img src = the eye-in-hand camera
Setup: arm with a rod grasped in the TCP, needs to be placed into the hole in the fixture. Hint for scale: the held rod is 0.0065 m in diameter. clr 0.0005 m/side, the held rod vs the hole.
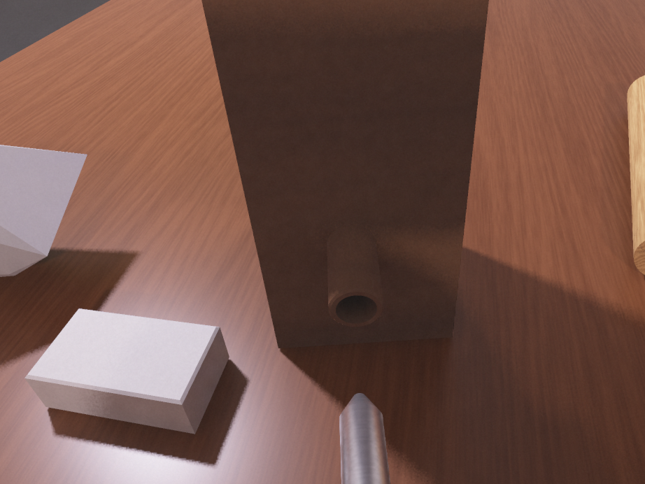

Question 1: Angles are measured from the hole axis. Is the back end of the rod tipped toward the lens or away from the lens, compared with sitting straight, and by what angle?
Toward the lens, 7°
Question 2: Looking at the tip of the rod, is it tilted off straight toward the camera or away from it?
Away
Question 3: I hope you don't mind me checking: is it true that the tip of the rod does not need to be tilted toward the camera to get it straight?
No
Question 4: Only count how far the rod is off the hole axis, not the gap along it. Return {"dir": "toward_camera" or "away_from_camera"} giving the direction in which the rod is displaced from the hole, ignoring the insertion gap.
{"dir": "away_from_camera"}
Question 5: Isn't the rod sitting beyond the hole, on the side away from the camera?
Yes
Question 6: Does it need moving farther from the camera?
No.
